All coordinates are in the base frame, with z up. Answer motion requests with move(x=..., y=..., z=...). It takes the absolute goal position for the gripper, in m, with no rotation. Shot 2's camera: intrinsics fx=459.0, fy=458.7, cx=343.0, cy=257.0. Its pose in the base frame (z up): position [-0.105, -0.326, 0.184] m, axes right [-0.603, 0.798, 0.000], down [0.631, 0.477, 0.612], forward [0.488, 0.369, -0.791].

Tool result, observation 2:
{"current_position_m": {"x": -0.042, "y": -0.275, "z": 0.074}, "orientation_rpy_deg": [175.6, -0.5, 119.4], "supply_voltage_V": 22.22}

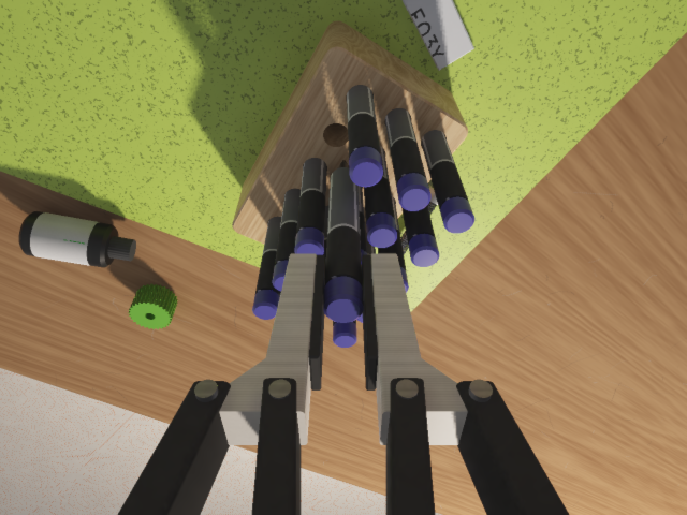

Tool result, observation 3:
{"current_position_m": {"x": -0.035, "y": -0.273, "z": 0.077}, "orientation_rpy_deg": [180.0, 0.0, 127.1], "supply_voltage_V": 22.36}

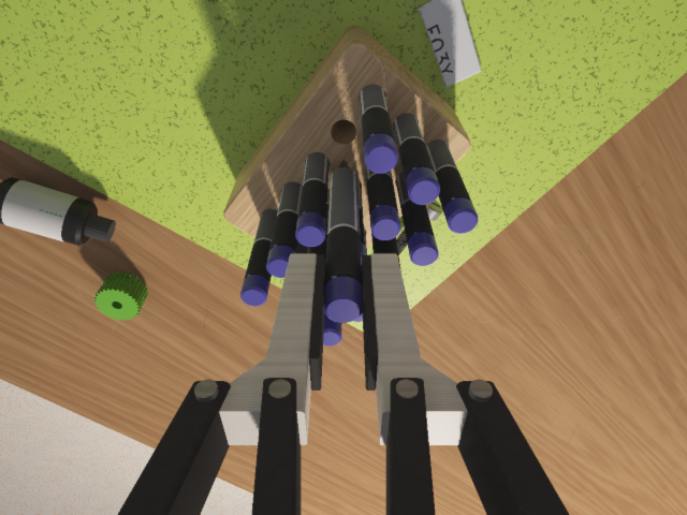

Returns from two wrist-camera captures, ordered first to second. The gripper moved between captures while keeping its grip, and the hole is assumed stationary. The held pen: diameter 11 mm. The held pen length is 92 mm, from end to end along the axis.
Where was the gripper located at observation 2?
{"x": -0.042, "y": -0.275, "z": 0.074}
